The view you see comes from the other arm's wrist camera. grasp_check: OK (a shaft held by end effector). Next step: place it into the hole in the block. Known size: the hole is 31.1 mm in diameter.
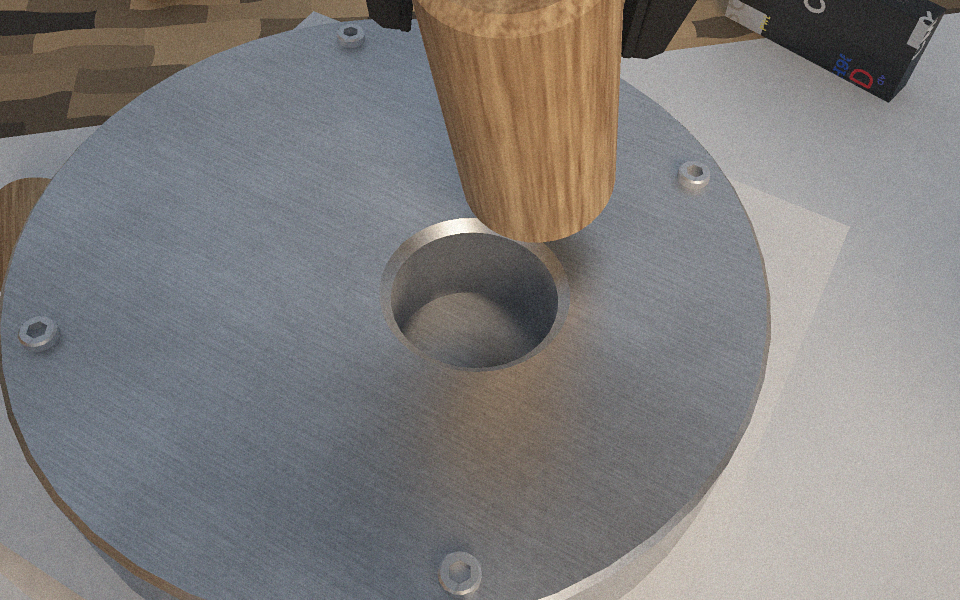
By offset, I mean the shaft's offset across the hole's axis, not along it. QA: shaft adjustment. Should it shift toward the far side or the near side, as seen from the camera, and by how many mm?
Near side, 20.1 mm

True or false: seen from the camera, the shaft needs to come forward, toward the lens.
True

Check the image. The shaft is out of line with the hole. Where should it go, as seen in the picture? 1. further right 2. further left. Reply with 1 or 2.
2

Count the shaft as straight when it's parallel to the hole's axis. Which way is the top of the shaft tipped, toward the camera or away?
toward

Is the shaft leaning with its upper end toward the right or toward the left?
Its upper end is leaning toward the left.
